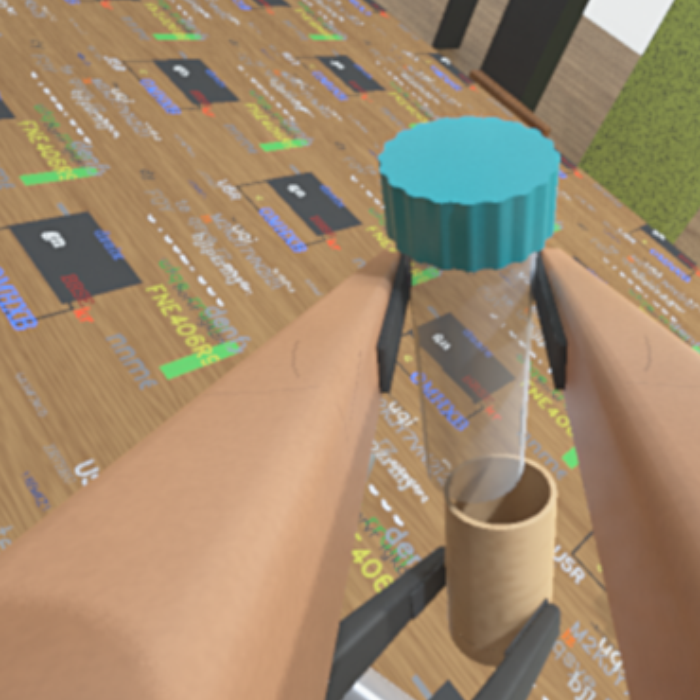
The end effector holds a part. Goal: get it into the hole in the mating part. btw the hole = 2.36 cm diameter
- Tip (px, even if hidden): [474, 462]
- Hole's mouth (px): [500, 488]
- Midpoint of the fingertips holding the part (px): [471, 265]
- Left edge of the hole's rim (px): [448, 488]
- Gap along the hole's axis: 5 mm
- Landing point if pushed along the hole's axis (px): [474, 479]
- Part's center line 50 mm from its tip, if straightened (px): [472, 259]
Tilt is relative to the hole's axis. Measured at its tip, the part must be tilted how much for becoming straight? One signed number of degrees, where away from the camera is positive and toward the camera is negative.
-16.7°
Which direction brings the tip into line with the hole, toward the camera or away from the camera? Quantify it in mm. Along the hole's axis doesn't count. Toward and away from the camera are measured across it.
Toward, 3 mm
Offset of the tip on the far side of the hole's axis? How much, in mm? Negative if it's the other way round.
+3
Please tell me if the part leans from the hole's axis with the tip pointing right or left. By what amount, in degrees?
Left, 0.2 deg
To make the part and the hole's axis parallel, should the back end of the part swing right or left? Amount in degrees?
Left, 0.2 deg
